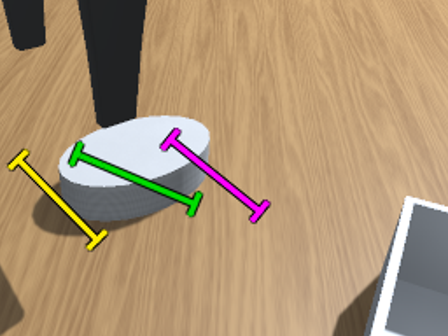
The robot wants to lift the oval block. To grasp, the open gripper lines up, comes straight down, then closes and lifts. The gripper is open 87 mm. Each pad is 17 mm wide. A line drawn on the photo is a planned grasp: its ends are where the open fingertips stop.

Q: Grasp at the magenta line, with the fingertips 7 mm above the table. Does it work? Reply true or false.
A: false
